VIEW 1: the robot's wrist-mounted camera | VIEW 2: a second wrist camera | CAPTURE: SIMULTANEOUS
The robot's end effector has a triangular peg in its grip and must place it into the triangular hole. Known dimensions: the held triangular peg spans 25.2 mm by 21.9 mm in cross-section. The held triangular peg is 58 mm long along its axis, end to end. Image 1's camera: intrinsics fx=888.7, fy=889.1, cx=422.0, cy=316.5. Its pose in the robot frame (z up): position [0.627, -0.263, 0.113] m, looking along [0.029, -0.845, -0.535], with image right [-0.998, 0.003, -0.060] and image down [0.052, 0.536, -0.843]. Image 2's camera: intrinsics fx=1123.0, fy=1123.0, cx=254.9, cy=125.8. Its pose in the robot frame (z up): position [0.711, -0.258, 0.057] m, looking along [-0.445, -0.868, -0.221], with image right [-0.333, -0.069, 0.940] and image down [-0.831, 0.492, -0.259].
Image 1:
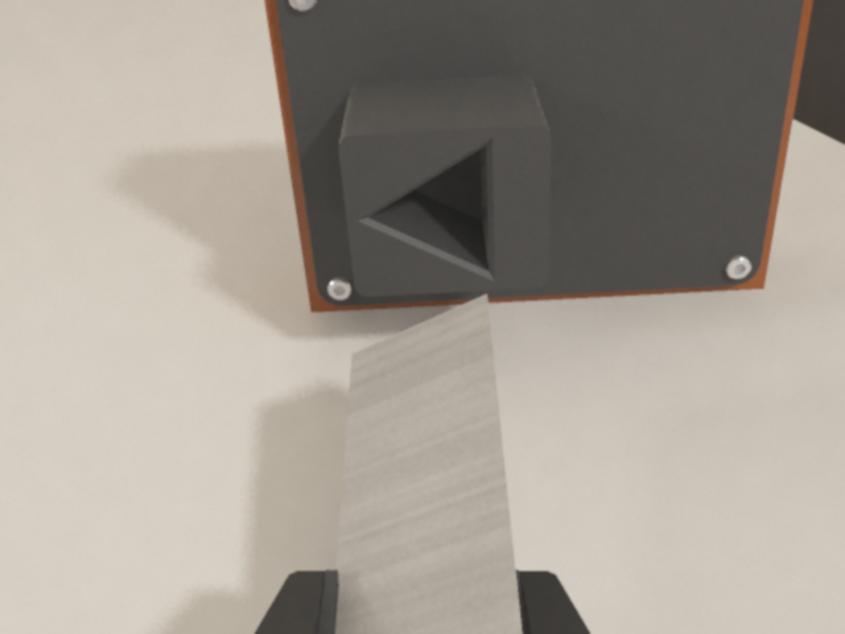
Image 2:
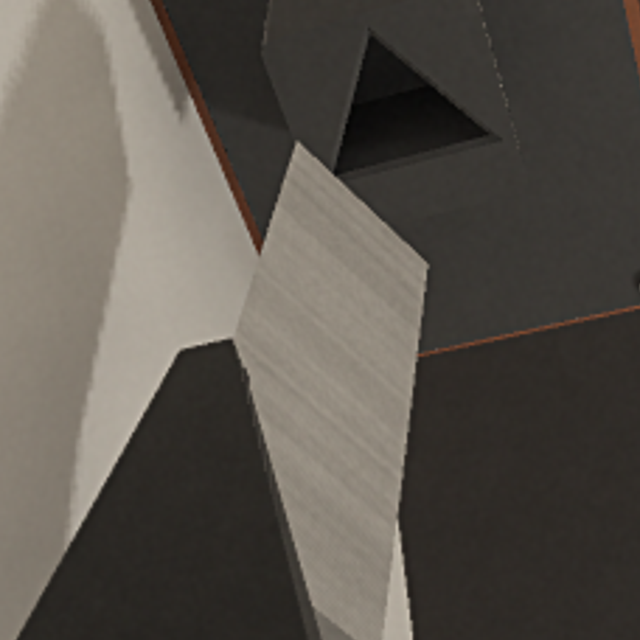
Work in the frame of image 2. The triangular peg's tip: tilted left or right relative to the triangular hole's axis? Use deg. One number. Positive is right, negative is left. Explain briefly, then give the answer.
Tip at x=324, y=230
30 mm back along its center line: x=284, y=389
If it were straight, that would be at x=320, y=383
The difference has a component of 36.7 px left
At about 8.86 px/mm, that's 36.7 / 8.86 = 4.1 mm
Its rear end leans asin(4.1 / 30) = 8° that way, so its tip points right
So: 8
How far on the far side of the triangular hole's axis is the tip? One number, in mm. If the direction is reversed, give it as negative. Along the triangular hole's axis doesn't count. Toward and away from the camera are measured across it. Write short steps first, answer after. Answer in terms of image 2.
Image 2: tip at x=324, y=230, triangular hole at x=397, y=119
Image 1: tip at x=439, y=353, triangular hole at x=447, y=215
Let g be the gap along the axis, d the offset away from image 2's camera, and s the offset to the right in image 2
s ≈ -11.0 mm
In image 2 it looks 14.2 mm out along the axis: 0.49 g + 0.87 d + 0.05 s = 14.2
In image 1 it looks -2.8 mm across the axis (right is positive): 0.96 d + 0.28 s = -2.8
Solving: g = 29.6 mm, d = 0.3 mm
So: 0.3
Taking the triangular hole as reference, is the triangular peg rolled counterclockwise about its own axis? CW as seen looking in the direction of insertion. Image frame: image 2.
no
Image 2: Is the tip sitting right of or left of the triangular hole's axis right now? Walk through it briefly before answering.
Tip at x=324, y=230, triangular hole at x=397, y=119
Gap along the axis ≈ 29.8 mm
Pushed straight in, it lands at x=327, y=123
Its miss has a component of 69.7 px left
Scale that way ≈ 6.36 px/mm
Offset = 69.7 / 6.36 = 11.0 mm
So: left
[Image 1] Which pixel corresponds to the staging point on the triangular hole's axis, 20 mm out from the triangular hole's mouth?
x=451, y=267
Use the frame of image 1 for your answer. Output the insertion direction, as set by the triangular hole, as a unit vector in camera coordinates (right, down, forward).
[0.00, -0.54, 0.84]
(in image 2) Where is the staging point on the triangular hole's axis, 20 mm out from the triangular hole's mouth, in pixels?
x=403, y=188
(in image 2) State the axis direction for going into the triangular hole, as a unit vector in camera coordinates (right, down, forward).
[0.07, -0.49, 0.87]
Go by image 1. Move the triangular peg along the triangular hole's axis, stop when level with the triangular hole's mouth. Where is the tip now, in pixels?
x=436, y=265
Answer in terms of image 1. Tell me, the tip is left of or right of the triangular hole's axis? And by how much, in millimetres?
left, 2.6 mm
